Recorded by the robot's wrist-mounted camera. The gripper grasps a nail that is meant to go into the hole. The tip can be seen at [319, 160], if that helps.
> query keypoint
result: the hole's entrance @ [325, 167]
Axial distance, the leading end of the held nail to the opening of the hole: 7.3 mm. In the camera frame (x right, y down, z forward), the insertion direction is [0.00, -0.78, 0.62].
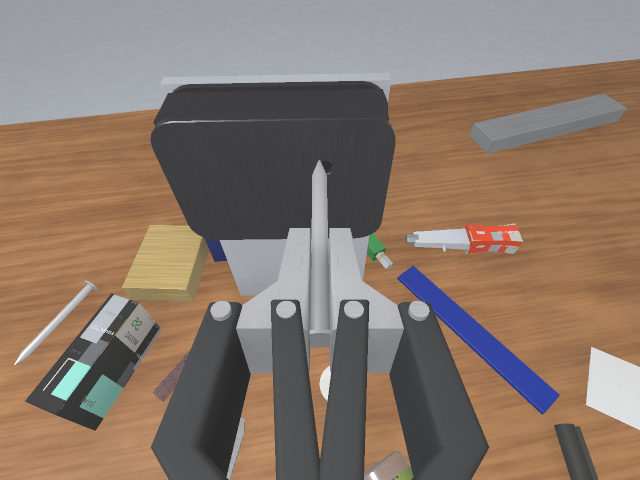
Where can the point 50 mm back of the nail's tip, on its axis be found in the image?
[320, 274]

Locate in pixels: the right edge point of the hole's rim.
[333, 167]

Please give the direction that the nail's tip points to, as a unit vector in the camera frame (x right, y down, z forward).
[-0.01, -0.82, 0.57]

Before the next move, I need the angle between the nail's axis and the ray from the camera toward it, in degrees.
43°

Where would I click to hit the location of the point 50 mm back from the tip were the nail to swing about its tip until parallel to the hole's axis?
[319, 268]

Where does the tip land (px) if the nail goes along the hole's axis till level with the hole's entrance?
[319, 149]

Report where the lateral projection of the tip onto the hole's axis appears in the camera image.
[325, 179]

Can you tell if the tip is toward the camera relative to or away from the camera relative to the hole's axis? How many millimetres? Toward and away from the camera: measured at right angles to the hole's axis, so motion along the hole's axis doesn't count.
toward, 9.5 mm

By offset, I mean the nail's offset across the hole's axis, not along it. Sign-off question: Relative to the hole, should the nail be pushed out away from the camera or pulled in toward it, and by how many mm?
Out away from the camera, 9.5 mm

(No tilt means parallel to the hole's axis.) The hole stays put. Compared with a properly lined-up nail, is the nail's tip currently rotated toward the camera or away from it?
The tip is rotated 4° toward the camera.

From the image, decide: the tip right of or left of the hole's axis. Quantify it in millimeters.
left, 2.4 mm

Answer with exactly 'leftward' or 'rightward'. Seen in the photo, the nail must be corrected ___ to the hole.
rightward
